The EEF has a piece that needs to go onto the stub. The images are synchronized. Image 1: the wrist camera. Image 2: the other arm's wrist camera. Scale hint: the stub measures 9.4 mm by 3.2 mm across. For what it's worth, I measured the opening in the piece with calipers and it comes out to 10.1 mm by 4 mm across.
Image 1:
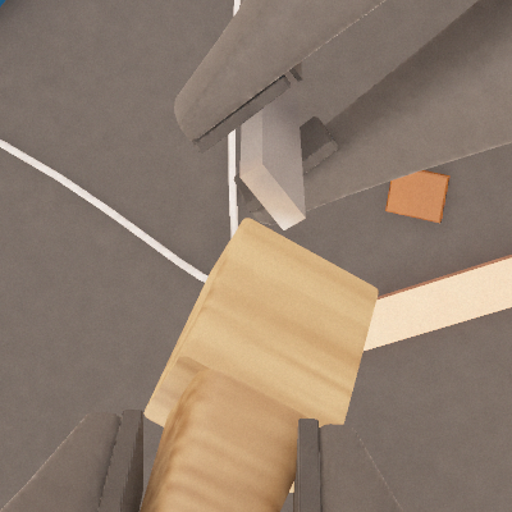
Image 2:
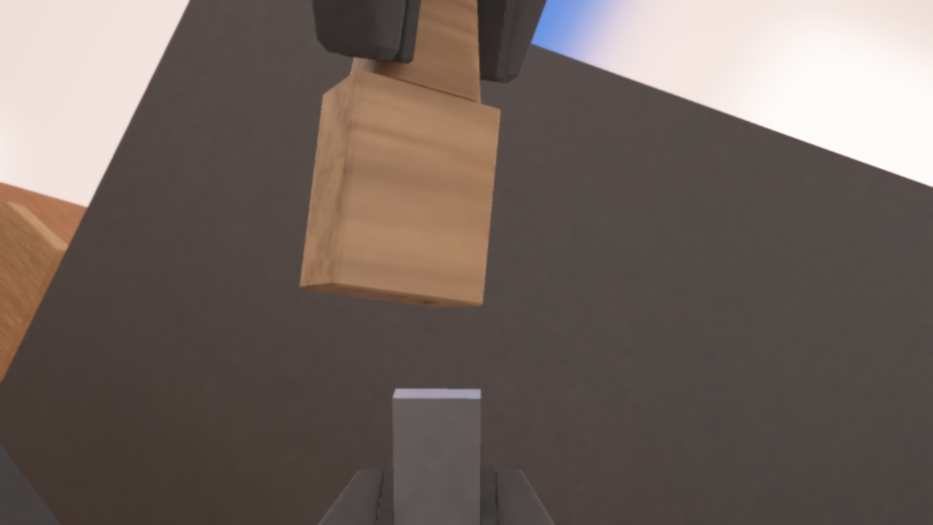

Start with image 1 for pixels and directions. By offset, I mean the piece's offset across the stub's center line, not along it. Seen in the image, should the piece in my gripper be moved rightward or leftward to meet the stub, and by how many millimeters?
Leftward, 2.0 mm
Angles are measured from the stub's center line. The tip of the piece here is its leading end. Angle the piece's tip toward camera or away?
away
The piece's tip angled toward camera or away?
toward
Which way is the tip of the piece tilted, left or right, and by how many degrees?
Right, 15.5 degrees
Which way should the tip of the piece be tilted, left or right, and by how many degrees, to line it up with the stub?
Left, 15.5 degrees
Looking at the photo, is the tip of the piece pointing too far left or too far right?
It's pointing too far right.
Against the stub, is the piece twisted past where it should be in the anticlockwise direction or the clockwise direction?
anticlockwise
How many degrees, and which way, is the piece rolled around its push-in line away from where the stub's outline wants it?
29.9° counterclockwise.
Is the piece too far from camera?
Yes
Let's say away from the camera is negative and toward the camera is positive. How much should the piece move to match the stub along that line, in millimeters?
+4.7 mm
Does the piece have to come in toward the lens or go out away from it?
in
